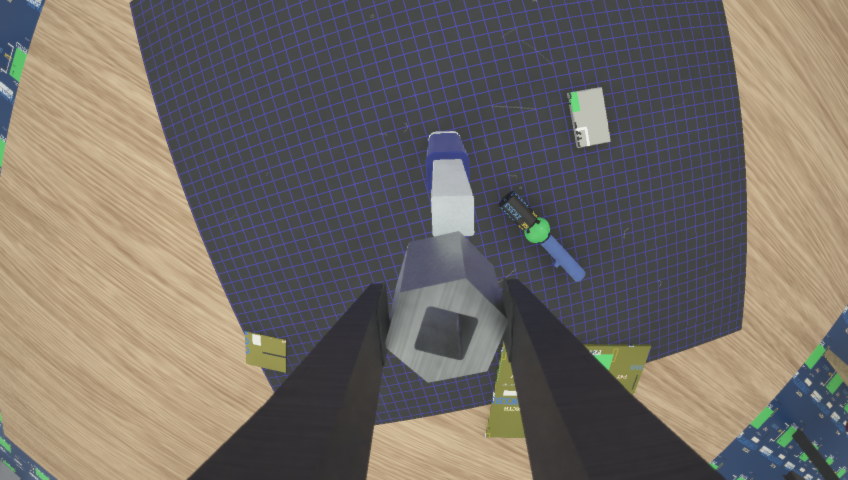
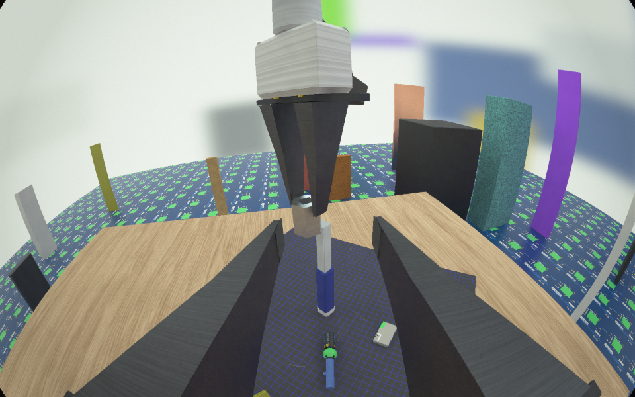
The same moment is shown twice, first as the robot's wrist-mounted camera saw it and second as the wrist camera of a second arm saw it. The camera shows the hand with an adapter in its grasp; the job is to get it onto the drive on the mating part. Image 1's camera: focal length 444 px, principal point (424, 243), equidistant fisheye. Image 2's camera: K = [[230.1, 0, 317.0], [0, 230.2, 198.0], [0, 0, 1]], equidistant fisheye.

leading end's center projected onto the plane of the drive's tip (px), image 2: (308, 230)
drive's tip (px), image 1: (453, 216)
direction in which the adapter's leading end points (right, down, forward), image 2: [0.04, 0.91, 0.42]
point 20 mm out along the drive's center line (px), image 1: (455, 238)
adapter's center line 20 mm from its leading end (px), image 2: (307, 213)
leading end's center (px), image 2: (308, 230)

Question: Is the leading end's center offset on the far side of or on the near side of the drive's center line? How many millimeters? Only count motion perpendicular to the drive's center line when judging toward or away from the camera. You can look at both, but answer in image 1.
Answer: 19.4 mm to the far side

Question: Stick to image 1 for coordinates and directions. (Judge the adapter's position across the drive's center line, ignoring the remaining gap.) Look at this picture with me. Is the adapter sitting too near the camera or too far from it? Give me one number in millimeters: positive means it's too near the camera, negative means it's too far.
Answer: -19.4 mm

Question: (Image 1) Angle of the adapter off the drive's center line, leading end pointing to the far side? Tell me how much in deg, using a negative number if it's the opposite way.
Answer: 0
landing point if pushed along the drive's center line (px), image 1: (444, 275)
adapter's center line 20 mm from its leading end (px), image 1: (445, 306)
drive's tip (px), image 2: (323, 224)
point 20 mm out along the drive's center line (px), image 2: (322, 208)
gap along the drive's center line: 0.1 mm
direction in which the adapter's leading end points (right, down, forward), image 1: [0.03, -0.34, 0.94]
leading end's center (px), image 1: (444, 276)

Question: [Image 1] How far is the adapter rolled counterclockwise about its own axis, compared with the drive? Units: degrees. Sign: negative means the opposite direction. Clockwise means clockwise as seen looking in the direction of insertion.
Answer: -18

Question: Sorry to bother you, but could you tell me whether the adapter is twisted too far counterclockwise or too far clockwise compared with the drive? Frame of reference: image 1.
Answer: Clockwise

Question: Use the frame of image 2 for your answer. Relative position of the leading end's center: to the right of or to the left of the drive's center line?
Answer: left

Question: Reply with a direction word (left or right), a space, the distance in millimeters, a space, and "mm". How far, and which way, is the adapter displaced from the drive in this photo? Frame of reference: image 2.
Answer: left 16.5 mm
